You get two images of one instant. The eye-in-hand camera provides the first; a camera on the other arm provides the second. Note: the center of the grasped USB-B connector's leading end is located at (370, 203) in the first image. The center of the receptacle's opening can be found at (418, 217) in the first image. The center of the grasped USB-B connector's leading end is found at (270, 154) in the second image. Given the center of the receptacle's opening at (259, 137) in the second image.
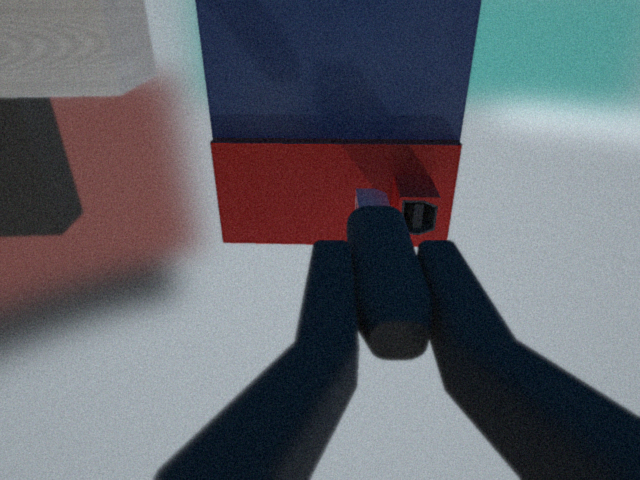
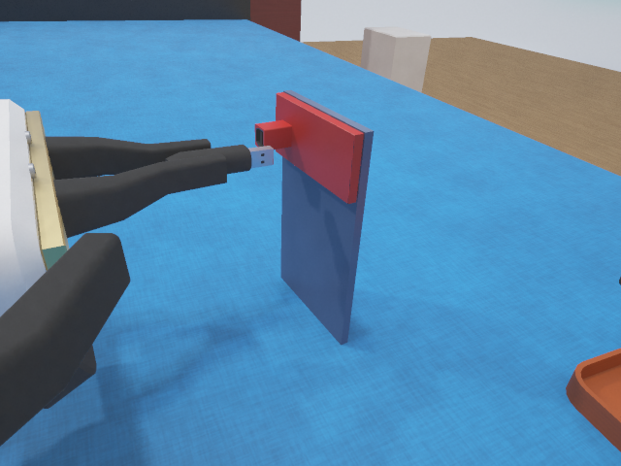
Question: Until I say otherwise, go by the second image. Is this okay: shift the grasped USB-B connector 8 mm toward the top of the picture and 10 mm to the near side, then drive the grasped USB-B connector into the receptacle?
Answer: No. That move goes the wrong way. Swing the grasped USB-B connector's tail end 2 deg toward the bottom of the picture, pivoting on its tip. Shift the grasped USB-B connector 8 mm toward the top of the picture and 10 mm to the far side. Then push it straight in.
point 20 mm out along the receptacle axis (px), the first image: (433, 260)
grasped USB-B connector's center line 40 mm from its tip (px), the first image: (392, 309)
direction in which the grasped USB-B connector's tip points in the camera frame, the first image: [0.01, -0.50, 0.86]
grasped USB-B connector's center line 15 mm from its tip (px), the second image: (240, 158)
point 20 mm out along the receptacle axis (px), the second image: (220, 144)
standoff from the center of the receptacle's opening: 0 mm
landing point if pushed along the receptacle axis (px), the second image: (271, 154)
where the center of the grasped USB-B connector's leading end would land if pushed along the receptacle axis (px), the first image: (369, 202)
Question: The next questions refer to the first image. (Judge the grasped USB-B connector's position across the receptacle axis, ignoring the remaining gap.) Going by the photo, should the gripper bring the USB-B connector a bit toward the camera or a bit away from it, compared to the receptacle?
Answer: A bit away from the camera, 7 mm.
